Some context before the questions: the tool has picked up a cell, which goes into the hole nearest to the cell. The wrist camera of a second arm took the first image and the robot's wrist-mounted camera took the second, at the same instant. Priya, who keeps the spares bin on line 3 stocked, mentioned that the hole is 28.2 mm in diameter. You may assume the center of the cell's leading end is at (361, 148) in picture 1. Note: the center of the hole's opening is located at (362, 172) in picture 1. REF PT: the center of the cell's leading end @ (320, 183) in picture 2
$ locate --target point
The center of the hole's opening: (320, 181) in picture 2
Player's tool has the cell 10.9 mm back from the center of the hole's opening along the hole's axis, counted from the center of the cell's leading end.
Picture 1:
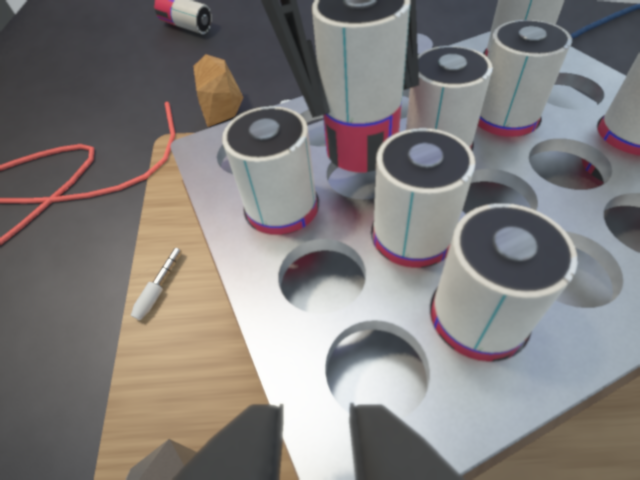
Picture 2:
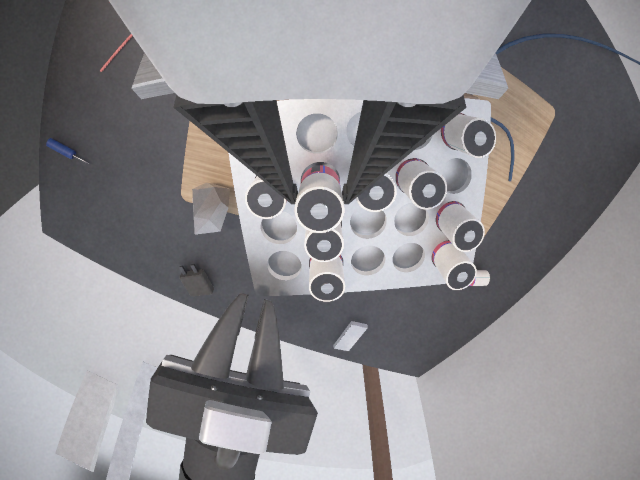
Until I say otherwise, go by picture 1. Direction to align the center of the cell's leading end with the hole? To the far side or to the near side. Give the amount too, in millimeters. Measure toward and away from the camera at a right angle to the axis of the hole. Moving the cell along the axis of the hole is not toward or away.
Near side, 1 mm

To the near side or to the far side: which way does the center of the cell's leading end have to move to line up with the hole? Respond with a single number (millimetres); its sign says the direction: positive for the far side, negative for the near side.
-1

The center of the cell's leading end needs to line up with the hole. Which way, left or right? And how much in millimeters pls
0 mm
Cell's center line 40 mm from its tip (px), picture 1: (360, 39)
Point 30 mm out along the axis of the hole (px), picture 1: (363, 104)
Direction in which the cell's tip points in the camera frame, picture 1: [0.09, 0.60, 0.79]
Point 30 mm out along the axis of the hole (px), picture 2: (320, 194)
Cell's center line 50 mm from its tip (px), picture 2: (319, 210)
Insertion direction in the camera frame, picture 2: [0.00, -0.45, 0.89]
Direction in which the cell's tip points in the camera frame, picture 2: [0.01, -0.45, 0.89]
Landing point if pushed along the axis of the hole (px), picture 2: (320, 179)
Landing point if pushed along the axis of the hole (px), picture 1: (361, 170)
